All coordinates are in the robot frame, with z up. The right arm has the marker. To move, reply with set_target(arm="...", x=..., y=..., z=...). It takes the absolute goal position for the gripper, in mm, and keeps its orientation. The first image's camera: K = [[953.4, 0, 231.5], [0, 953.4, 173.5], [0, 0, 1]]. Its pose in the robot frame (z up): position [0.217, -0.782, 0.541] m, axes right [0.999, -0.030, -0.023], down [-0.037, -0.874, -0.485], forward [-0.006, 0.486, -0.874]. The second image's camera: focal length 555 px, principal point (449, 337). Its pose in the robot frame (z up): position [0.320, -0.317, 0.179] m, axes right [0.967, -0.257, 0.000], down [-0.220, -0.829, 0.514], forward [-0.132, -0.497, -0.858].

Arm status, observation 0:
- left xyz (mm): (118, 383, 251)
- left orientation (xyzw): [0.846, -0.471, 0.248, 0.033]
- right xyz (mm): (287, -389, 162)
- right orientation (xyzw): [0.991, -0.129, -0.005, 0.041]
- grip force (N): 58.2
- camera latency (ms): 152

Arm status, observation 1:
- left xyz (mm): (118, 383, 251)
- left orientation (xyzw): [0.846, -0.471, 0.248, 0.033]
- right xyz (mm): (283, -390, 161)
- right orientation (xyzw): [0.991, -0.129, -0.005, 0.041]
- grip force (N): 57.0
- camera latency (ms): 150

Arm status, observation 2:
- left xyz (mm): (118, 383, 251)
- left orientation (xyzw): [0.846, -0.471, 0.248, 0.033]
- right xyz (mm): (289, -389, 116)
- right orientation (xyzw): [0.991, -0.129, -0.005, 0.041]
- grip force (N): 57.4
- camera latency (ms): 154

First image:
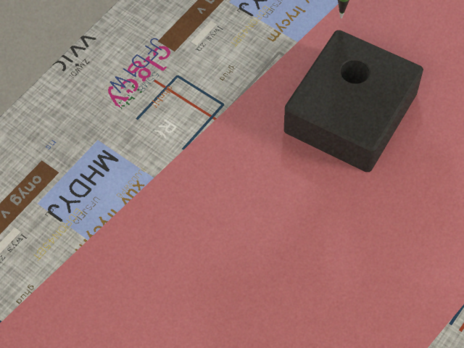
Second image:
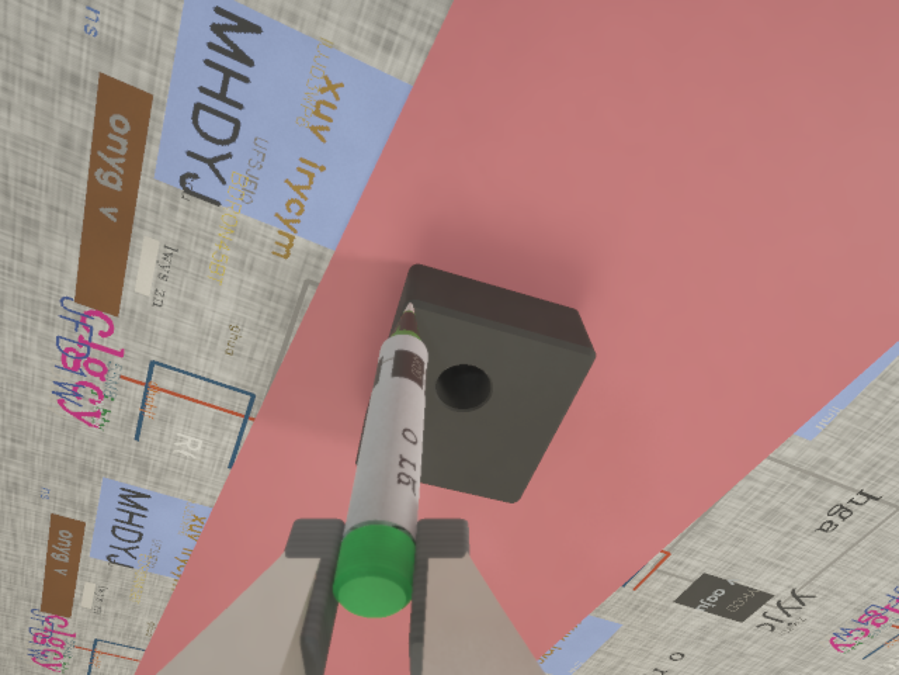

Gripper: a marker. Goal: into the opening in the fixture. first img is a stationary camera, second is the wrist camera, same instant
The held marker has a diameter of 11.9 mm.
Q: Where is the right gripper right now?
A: (289, -389, 116)
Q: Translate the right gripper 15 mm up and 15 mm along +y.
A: set_target(arm="right", x=289, y=-374, z=131)
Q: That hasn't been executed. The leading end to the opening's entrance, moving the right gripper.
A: set_target(arm="right", x=295, y=-427, z=109)
